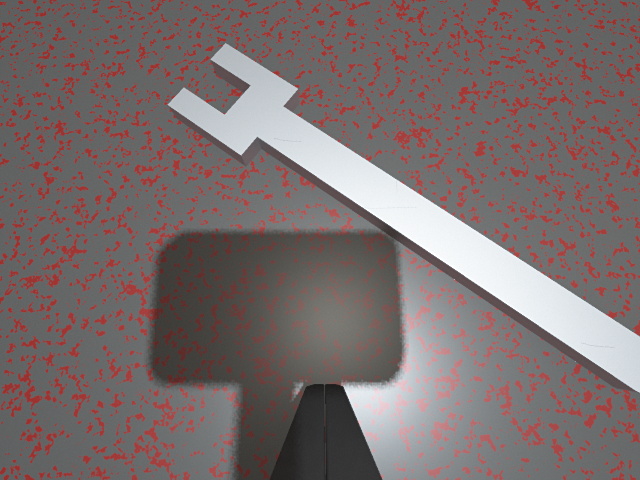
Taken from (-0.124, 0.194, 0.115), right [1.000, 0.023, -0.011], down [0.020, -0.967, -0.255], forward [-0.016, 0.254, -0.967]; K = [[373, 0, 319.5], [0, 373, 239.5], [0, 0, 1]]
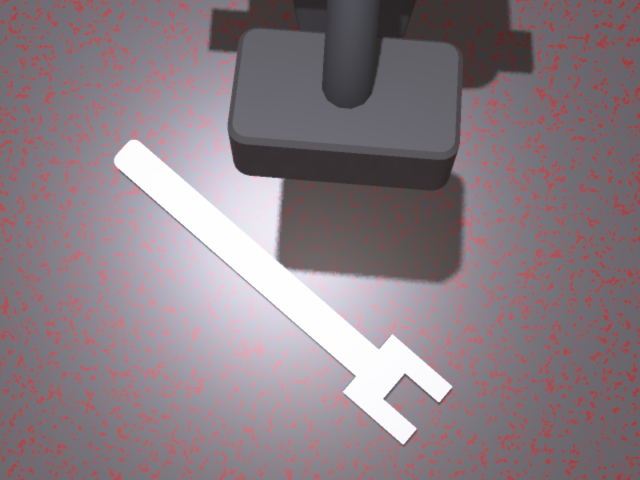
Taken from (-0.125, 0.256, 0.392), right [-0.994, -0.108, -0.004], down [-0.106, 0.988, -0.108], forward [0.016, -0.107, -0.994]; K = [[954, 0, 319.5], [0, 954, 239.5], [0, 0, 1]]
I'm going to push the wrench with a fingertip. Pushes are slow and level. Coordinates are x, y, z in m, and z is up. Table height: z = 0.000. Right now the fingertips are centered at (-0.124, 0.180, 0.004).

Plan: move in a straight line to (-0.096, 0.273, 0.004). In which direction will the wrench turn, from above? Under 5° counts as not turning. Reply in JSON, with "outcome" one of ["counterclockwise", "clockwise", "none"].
{"outcome": "counterclockwise"}

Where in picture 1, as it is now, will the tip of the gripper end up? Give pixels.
(412, 100)
